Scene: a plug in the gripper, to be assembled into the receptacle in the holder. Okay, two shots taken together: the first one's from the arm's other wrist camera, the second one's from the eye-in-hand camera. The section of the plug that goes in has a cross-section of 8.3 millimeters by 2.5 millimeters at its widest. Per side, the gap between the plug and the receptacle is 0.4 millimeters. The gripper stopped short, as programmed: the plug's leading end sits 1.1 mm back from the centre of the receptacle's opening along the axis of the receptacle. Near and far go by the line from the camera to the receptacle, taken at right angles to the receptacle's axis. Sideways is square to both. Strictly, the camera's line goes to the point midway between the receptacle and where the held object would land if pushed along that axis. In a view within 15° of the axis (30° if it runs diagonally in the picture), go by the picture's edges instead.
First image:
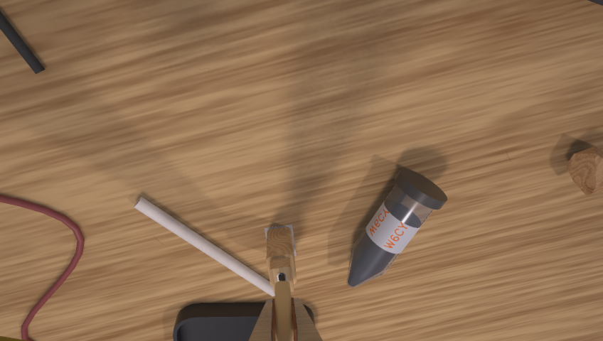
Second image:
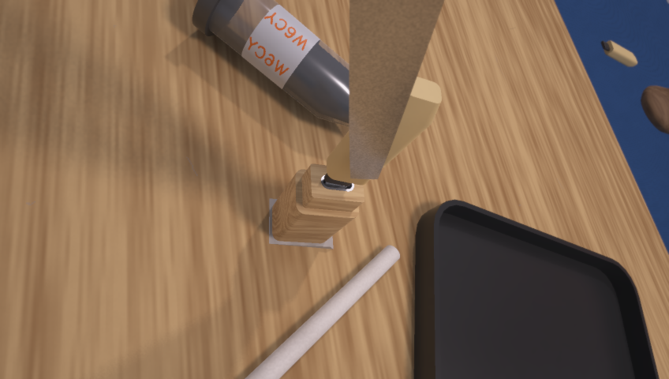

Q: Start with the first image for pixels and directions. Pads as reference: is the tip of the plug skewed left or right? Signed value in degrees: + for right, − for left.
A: 0
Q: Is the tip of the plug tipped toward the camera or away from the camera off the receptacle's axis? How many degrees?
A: 0 deg
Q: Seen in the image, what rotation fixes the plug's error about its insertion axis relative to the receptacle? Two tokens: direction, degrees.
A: anticlockwise 5
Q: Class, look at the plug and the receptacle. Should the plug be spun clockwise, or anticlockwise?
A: anticlockwise
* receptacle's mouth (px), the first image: [282, 280]
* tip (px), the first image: [282, 280]
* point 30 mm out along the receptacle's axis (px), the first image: [283, 324]
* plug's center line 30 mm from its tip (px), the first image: [284, 325]
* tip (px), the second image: [336, 181]
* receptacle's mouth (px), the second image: [337, 183]
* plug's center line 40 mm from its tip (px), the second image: [411, 102]
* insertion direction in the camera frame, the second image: [-0.38, 0.39, 0.84]
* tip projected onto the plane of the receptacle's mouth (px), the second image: [335, 182]
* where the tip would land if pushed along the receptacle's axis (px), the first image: [282, 279]
